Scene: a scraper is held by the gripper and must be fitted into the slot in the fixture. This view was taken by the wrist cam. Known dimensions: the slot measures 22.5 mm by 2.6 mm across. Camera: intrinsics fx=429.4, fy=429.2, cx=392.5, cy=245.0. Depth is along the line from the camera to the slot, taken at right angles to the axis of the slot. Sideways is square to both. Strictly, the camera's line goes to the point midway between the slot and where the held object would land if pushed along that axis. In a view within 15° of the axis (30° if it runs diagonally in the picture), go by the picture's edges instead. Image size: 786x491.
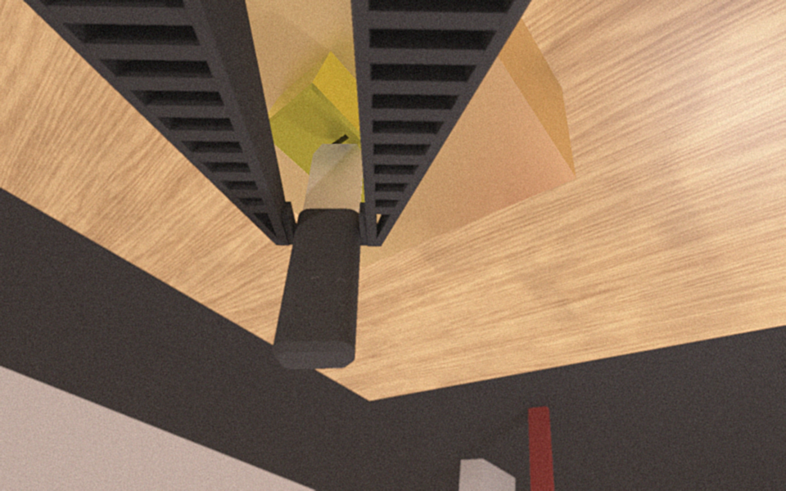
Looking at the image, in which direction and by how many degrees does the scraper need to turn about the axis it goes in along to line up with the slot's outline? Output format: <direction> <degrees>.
counterclockwise 41

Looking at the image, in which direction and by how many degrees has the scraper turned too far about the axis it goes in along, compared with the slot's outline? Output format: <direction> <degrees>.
clockwise 41

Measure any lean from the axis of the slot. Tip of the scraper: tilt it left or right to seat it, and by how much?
Right by 9°

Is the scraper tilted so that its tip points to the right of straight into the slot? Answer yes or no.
no

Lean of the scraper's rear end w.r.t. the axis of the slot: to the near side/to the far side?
Near side

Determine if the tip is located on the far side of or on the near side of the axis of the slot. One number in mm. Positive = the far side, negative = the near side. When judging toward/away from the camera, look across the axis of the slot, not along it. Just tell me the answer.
-5.8

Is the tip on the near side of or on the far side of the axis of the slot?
Near side
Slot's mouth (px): [330, 148]
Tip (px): [339, 144]
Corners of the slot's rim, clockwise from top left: [312, 157], [345, 134], [349, 138], [316, 161]
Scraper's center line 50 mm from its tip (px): [330, 224]
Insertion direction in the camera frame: [0.17, -0.75, 0.64]
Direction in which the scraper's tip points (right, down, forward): [-0.01, -0.74, 0.67]
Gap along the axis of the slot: 1.7 mm
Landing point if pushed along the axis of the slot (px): [340, 142]
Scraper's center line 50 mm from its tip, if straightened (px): [305, 225]
